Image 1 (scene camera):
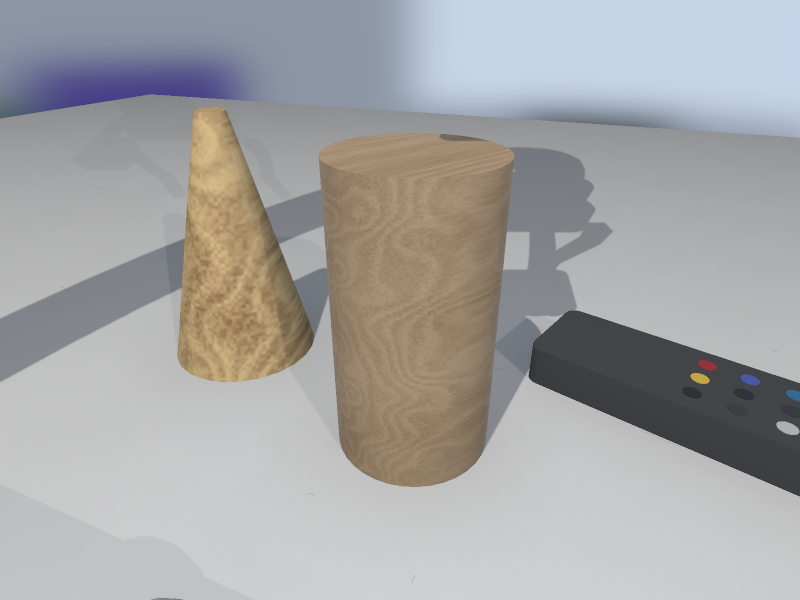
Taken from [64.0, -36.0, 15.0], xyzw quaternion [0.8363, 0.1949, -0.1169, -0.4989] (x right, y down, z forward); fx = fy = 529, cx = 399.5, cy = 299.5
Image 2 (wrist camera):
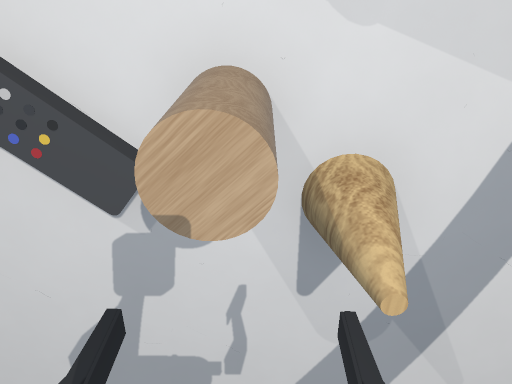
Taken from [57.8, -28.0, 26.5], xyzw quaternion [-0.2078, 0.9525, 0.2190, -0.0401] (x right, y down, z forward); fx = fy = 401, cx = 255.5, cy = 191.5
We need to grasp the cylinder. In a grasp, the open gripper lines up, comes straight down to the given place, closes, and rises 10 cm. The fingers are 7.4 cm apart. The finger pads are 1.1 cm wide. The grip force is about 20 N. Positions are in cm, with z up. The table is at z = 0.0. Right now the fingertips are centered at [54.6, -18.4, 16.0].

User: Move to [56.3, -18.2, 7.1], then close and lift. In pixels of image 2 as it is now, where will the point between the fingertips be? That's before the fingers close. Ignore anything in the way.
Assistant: [211, 194]

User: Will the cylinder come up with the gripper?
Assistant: No

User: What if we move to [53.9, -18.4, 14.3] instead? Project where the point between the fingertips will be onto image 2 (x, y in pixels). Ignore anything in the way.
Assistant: [249, 295]
